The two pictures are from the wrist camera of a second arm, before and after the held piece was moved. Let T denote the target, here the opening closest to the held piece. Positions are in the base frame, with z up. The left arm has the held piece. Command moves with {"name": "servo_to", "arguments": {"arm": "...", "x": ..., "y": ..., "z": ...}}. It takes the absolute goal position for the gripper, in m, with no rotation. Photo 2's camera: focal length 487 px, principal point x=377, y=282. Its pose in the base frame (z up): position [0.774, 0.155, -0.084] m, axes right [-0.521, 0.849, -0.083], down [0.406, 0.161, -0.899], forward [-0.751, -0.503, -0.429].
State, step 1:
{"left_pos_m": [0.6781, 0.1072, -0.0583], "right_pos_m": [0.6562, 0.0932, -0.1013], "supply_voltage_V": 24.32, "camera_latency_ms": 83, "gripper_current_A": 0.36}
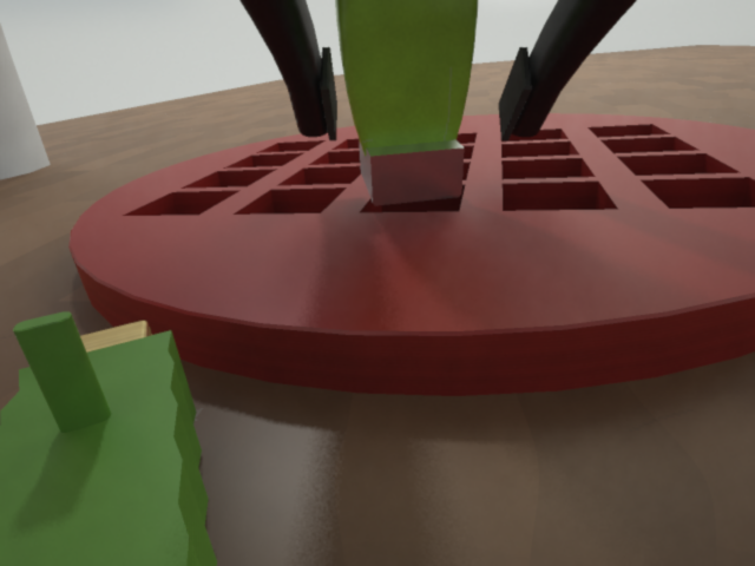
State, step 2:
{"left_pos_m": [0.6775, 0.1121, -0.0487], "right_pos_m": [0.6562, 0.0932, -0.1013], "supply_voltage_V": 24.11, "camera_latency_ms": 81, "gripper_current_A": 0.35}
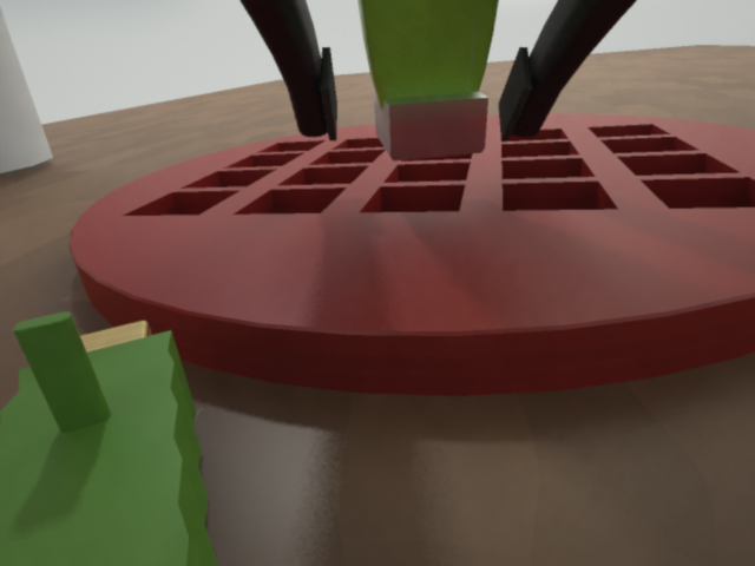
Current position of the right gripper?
[0.6562, 0.0932, -0.1013]
